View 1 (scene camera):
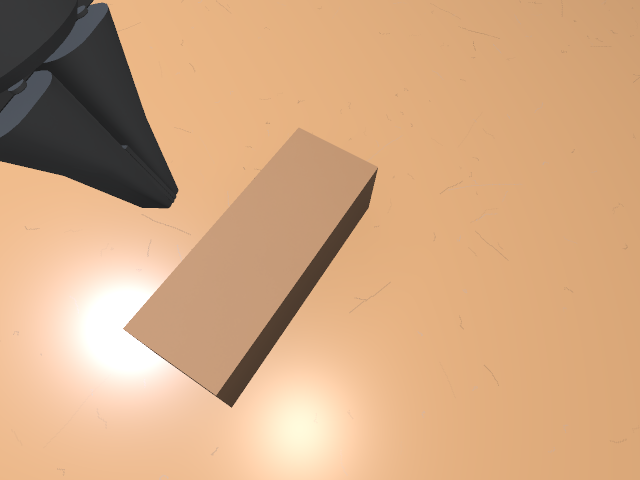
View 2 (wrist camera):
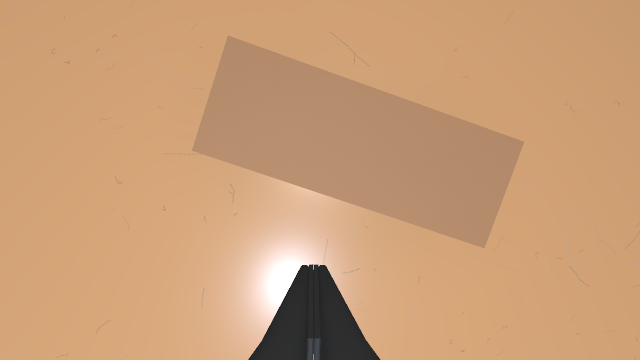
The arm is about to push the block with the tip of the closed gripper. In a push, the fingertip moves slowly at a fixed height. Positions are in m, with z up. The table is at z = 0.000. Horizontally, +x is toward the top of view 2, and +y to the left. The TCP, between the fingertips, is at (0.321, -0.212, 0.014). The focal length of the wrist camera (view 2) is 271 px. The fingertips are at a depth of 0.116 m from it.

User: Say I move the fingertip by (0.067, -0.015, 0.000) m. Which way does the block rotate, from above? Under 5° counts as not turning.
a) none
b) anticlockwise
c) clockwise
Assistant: c

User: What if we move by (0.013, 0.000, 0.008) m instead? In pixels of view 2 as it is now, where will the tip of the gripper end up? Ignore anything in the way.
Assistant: (313, 257)

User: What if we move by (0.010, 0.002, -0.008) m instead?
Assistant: (309, 250)
